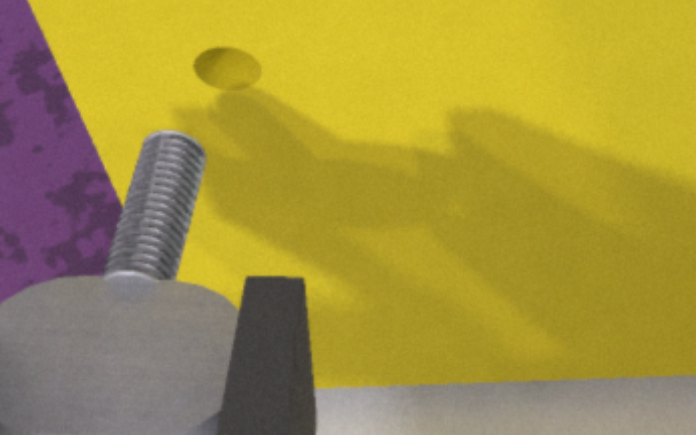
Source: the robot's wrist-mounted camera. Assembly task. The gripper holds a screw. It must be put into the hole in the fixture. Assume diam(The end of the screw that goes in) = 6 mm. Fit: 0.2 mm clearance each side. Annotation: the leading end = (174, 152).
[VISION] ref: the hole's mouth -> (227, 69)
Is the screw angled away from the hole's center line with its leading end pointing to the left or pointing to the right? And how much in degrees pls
6.2° right
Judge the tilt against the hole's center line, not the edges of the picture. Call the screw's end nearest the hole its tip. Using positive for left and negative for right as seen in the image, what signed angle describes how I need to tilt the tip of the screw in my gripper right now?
6.2°
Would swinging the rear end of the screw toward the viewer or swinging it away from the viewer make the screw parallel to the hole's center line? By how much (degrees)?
9.0° away
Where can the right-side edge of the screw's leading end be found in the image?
(207, 158)
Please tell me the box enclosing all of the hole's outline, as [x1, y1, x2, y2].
[193, 47, 261, 90]
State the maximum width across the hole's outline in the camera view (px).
68
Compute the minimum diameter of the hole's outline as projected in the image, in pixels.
43
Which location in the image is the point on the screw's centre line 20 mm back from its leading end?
(125, 326)
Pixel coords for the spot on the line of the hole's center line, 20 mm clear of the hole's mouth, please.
(209, 249)
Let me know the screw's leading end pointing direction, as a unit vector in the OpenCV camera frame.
[0.07, -0.74, 0.67]
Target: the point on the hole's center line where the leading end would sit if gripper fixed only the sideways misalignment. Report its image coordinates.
(218, 159)
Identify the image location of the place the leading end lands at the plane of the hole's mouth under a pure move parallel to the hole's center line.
(185, 61)
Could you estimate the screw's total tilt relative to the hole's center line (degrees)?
10.9
